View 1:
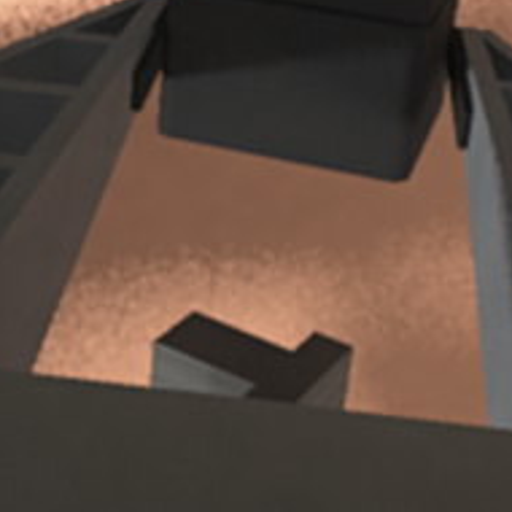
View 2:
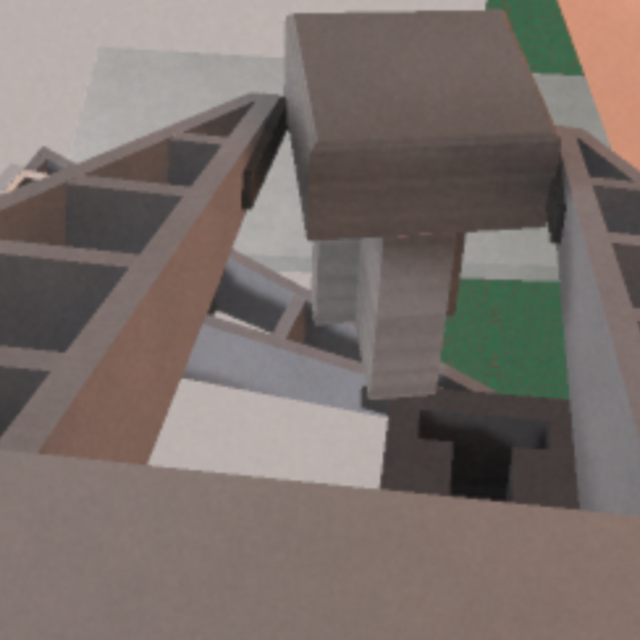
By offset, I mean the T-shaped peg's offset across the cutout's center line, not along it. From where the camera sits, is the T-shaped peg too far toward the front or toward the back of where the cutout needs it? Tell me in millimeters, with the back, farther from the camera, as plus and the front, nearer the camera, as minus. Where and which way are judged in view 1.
-16 mm
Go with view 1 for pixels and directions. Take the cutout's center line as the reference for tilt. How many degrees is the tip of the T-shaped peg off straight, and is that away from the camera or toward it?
2°, toward the camera
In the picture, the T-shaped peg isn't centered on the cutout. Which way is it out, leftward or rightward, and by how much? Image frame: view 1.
Leftward, 6 mm
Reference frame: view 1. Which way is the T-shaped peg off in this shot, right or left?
It's off to the left.
